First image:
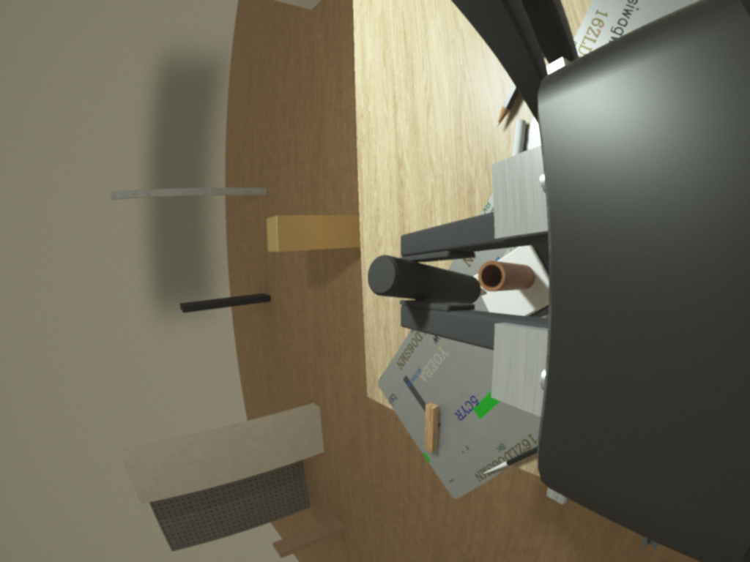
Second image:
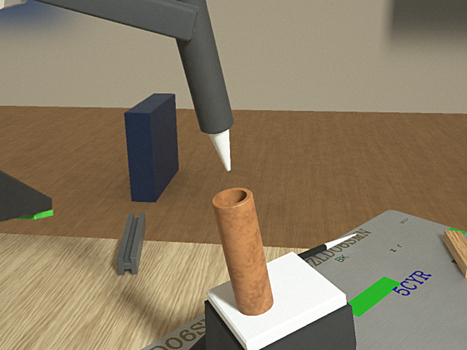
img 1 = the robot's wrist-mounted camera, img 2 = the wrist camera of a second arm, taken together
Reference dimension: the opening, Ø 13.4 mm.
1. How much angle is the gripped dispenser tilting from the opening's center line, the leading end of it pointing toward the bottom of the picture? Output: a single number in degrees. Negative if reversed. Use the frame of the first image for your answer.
6

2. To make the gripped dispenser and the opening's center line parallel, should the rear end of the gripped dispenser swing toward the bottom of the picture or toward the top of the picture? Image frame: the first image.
down

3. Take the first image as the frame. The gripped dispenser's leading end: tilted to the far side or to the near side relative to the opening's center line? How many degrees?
far side, 1°

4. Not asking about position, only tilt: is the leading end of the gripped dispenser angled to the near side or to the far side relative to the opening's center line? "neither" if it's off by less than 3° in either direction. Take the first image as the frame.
neither

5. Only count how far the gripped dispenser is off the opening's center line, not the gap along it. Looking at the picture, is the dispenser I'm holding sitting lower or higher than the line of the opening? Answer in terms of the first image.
lower

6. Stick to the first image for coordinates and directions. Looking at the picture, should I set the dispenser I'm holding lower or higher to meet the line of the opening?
higher
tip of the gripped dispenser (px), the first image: [485, 292]
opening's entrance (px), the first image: [491, 276]
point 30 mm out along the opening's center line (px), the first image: [467, 275]
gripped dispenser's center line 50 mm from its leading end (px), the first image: [439, 284]
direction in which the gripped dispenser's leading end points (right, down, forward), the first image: [0.66, 0.10, 0.74]
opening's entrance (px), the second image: [231, 197]
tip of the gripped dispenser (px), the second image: [228, 169]
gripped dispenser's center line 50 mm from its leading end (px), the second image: [200, 61]
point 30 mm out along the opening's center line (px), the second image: [217, 132]
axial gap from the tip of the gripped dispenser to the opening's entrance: 0.89 cm
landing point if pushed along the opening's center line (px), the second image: [232, 187]
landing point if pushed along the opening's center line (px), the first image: [491, 292]
